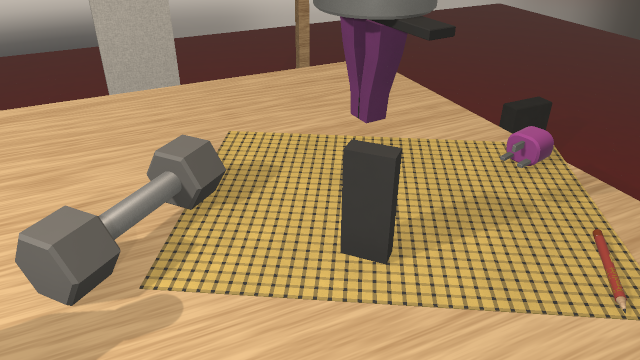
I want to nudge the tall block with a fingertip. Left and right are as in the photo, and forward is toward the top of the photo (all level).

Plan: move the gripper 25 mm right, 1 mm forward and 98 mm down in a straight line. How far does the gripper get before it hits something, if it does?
About 36 mm
